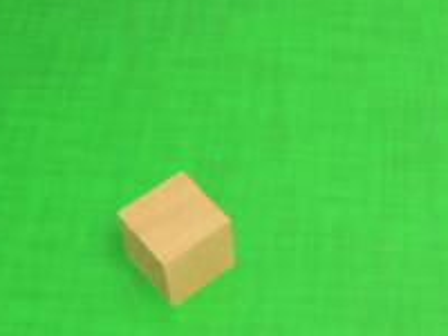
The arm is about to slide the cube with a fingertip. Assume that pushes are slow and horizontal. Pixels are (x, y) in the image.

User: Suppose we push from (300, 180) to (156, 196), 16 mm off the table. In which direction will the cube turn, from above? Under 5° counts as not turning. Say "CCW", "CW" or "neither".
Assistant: CCW
